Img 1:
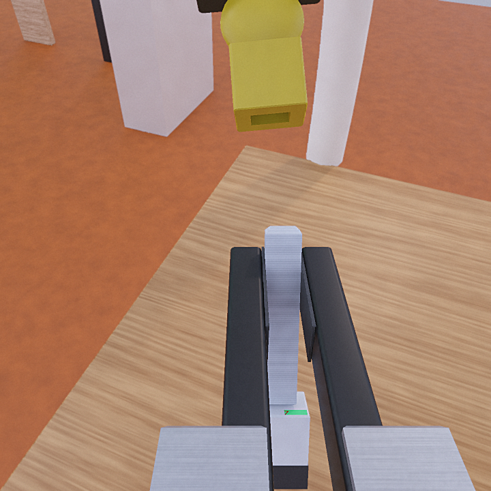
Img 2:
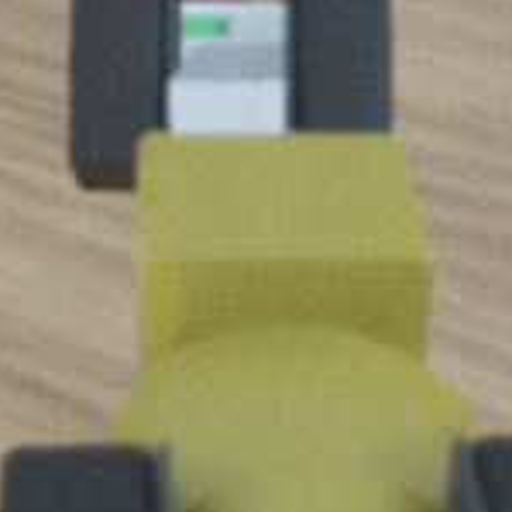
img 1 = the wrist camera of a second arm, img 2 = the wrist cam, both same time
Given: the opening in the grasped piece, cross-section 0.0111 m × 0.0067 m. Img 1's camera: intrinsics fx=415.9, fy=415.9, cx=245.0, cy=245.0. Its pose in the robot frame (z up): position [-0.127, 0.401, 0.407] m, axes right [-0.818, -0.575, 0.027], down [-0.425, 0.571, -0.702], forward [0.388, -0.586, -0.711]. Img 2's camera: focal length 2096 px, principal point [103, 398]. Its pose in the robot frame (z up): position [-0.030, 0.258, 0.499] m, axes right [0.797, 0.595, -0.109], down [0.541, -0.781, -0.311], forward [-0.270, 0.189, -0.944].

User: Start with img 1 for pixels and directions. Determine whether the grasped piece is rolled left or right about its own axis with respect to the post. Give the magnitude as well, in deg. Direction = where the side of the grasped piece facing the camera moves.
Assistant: Left, 2°

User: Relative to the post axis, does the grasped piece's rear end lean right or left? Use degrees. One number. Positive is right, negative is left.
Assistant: -6

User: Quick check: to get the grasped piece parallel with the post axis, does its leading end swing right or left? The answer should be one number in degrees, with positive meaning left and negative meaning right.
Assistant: 6

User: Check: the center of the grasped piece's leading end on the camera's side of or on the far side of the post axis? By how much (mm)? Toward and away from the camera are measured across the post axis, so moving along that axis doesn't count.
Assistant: Far side, 4.9 mm

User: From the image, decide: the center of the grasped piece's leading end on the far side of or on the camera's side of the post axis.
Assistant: Far side

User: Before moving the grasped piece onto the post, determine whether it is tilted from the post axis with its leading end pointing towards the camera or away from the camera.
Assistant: Towards

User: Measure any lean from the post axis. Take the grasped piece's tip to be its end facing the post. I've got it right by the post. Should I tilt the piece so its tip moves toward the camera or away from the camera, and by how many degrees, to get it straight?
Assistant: Tip away from the camera, 21°
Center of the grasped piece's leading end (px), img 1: [270, 118]
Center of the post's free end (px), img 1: [283, 227]
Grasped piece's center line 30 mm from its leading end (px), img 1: [262, 21]
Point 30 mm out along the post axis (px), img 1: [285, 119]
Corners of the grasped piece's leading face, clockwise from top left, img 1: [233, 110], [308, 103], [303, 126], [237, 132]
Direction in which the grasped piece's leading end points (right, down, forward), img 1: [0.07, 0.99, -0.12]
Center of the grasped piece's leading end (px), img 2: [265, 220]
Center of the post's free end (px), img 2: [226, 115]
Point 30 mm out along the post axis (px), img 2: [216, 153]
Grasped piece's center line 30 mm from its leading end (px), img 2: [295, 444]
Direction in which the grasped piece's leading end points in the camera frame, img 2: [0.00, -0.56, 0.83]
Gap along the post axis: 30.4 mm
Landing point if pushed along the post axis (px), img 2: [269, 172]
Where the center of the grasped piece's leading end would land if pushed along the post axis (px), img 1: [268, 223]

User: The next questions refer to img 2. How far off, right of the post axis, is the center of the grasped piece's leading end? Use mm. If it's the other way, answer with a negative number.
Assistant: 4.0
